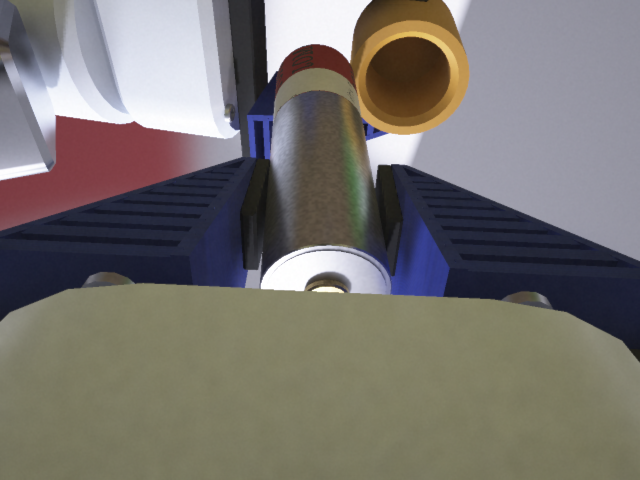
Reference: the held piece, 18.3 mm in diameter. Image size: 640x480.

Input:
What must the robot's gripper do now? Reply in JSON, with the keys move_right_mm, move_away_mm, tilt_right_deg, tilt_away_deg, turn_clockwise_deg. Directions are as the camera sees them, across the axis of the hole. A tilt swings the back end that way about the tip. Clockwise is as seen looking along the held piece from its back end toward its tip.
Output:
{"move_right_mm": 21.6, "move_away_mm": -0.1, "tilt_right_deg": -7, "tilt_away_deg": -1, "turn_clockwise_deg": 0}
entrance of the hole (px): [407, 82]
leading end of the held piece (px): [315, 82]
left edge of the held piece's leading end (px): [276, 83]
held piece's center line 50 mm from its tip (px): [322, 222]
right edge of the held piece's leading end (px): [354, 81]
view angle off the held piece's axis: 25 degrees
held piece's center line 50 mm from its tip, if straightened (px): [286, 219]
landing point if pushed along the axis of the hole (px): [316, 79]
